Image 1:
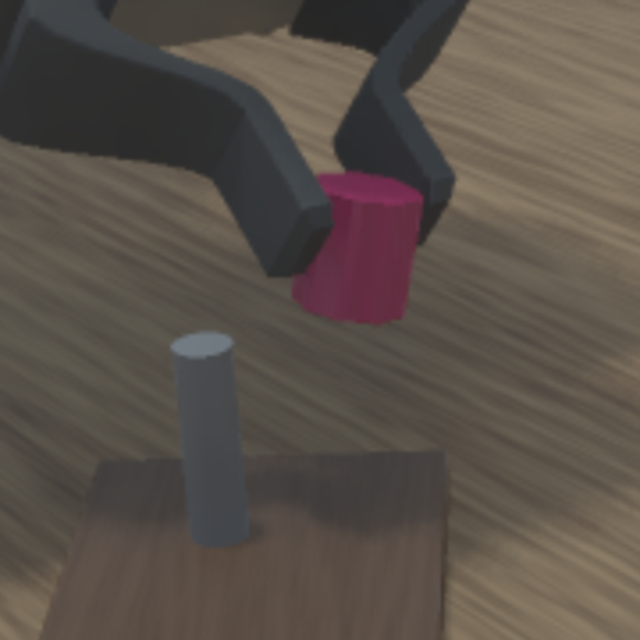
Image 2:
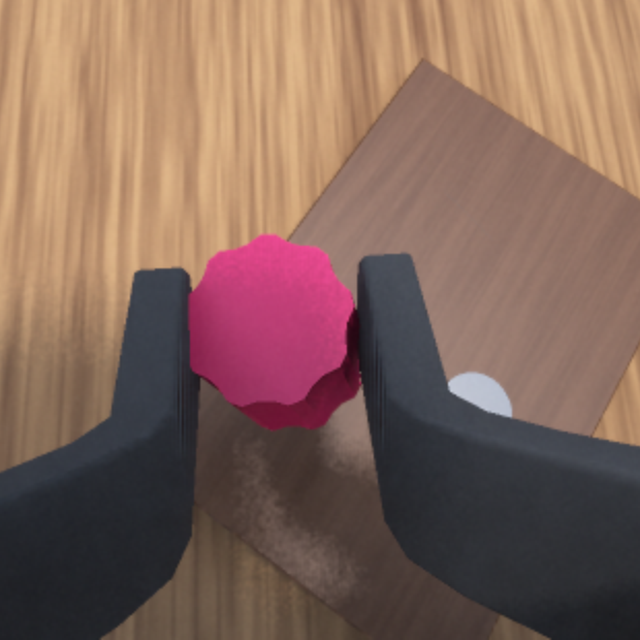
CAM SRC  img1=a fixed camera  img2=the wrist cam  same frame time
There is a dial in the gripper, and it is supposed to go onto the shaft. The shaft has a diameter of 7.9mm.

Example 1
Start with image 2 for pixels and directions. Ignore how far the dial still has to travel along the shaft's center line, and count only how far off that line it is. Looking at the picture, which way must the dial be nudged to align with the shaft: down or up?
Down

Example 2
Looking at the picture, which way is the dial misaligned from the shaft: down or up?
Up

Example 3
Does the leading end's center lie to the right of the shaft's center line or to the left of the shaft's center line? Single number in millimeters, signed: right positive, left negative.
-19.0

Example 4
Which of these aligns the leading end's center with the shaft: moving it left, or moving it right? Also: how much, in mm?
Right, 19.0 mm
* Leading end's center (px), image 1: (348, 306)
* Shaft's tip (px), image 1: (201, 344)
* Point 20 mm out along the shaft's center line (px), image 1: (187, 198)
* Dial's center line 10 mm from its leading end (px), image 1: (359, 232)
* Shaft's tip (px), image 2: (474, 411)
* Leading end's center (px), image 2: (293, 356)
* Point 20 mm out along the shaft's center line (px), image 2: (542, 384)
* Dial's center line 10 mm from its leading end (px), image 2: (277, 333)
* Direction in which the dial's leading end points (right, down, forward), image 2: [0.12, 0.42, 0.90]
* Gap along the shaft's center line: 1.8 mm
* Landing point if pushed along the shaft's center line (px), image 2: (292, 359)
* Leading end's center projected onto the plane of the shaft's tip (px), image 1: (349, 318)
